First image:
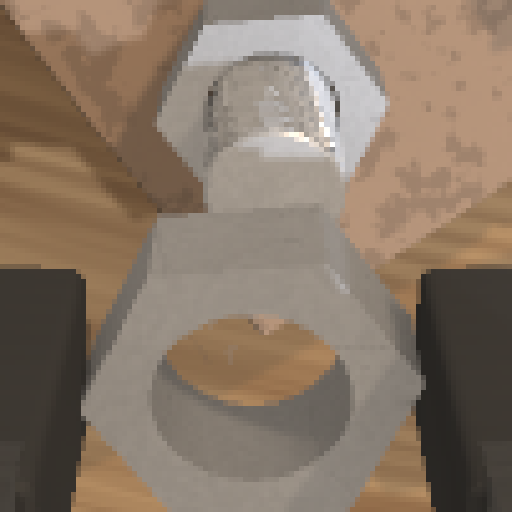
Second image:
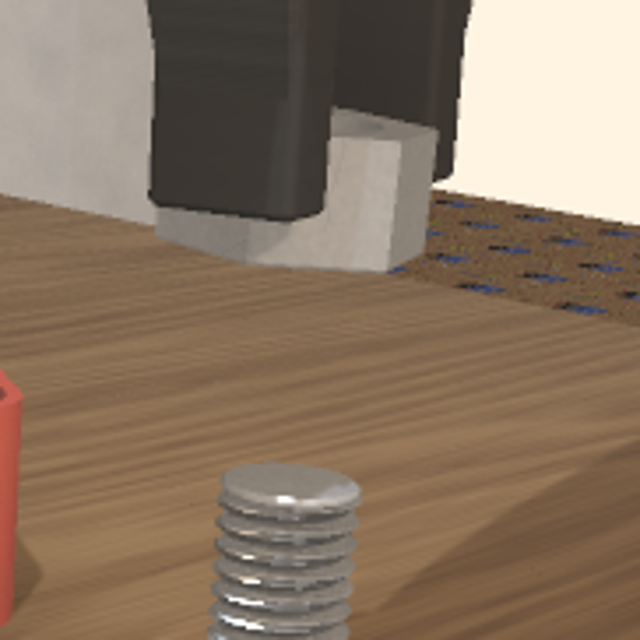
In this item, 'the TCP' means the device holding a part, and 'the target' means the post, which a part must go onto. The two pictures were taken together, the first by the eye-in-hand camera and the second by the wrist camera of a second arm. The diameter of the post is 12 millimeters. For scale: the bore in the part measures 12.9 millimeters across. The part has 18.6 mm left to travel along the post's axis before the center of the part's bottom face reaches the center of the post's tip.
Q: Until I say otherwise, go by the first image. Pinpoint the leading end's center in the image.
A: [251, 329]
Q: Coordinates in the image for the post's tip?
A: [275, 195]
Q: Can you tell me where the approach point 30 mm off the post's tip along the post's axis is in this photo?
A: [282, 381]
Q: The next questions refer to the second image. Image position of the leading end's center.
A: [290, 246]
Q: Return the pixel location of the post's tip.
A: [290, 480]
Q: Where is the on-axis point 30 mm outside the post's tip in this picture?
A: [321, 109]
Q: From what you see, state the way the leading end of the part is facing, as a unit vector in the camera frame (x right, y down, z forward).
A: [-0.10, 0.95, 0.30]
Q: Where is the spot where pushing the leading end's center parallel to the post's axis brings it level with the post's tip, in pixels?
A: [272, 470]
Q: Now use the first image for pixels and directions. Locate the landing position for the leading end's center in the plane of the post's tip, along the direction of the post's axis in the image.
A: [251, 221]
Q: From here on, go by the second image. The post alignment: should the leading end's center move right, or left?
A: right
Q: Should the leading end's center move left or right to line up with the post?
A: right
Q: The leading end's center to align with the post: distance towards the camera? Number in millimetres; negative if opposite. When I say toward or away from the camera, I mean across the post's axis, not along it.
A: 2.7
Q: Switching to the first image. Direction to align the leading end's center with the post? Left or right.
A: right
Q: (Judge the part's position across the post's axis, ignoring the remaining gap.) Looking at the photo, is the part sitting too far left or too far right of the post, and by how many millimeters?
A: Too far left, 1.9 mm
